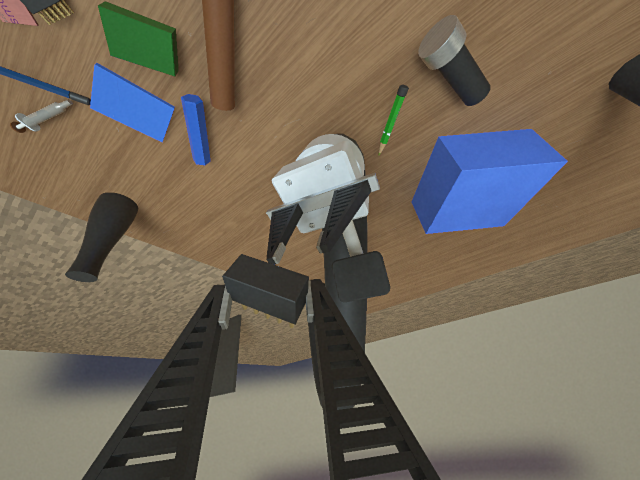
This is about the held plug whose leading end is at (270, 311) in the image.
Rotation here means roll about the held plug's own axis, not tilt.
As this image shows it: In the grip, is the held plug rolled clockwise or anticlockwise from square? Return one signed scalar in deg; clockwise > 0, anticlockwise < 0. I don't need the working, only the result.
27

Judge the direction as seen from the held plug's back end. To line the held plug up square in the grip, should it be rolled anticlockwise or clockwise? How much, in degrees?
anticlockwise, 27°

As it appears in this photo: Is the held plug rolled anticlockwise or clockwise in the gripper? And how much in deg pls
clockwise, 27°
